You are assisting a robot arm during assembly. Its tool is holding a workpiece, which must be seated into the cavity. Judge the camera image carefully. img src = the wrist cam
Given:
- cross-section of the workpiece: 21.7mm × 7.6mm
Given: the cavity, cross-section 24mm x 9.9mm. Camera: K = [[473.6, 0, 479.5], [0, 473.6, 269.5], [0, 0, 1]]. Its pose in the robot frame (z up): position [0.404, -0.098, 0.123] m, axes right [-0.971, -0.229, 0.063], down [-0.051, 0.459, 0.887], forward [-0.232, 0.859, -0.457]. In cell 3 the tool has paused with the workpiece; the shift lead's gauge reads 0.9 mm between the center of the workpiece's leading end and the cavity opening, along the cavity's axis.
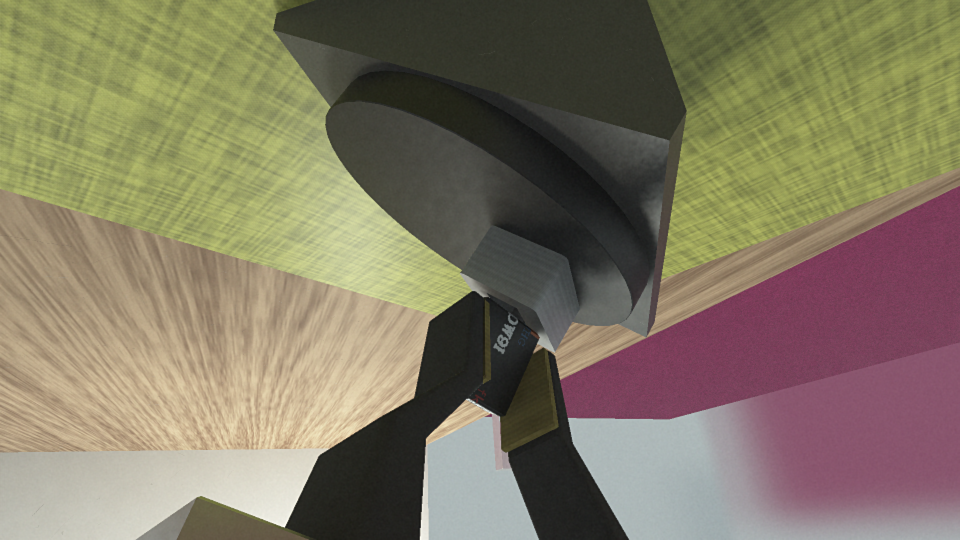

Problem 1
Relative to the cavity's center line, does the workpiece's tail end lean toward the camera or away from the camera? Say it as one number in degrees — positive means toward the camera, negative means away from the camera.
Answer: 5
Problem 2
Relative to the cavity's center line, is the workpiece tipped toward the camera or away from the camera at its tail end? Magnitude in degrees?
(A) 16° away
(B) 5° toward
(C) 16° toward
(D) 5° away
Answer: B
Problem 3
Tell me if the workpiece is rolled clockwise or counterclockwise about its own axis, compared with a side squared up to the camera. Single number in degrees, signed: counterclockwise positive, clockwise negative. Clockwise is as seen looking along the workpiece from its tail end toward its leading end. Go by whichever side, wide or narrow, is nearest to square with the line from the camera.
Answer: -35
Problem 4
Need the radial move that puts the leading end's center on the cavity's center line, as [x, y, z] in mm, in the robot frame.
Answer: [-1.3, 2.4, 0.0]
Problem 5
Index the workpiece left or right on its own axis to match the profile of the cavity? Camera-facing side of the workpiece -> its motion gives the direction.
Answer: right
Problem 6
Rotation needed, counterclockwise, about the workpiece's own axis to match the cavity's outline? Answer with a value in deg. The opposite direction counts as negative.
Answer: -35
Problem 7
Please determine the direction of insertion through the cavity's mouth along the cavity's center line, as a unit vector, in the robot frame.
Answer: [-0.53, -0.29, -0.80]
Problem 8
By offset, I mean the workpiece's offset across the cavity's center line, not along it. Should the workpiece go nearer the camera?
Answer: No
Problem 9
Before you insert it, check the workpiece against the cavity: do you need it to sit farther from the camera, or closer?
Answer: Farther
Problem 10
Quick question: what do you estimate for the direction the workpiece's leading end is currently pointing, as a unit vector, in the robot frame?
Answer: [-0.45, -0.20, -0.87]
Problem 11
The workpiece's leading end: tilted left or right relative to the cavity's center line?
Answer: left
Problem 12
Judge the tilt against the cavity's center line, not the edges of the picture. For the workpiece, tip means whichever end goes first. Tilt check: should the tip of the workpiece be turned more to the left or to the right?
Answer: right
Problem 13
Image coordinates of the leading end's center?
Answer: (507, 315)
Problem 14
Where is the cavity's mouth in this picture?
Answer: (510, 315)
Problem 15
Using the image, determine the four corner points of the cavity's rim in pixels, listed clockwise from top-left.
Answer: (486, 292), (516, 308), (532, 336), (505, 322)
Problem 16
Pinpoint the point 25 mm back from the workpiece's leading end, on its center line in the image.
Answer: (467, 398)
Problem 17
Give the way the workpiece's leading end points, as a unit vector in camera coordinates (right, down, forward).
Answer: [0.43, -0.84, 0.33]
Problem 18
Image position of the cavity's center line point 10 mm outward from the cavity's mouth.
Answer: (492, 345)
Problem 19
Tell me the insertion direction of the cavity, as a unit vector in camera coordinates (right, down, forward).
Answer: [0.53, -0.81, 0.24]
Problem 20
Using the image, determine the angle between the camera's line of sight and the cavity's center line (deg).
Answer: 79°
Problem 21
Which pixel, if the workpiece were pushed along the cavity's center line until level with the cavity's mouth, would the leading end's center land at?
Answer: (508, 312)
